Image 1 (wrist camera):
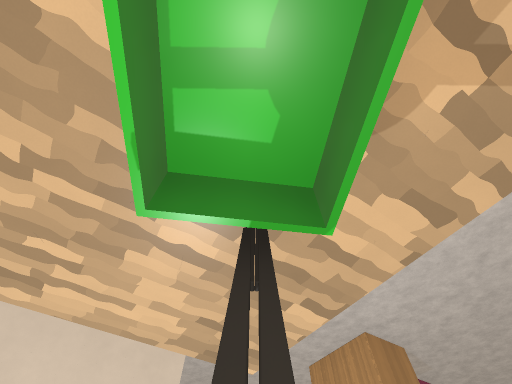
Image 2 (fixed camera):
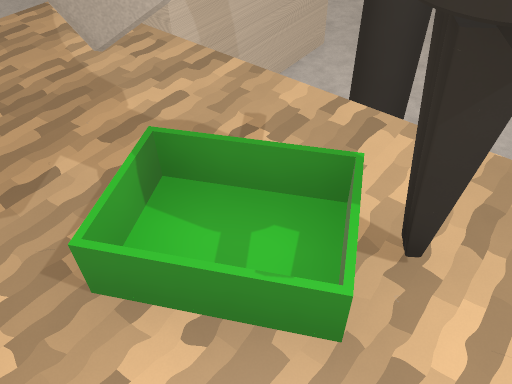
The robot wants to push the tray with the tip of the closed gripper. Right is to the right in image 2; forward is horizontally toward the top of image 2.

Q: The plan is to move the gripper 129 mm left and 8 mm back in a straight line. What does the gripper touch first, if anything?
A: The tray
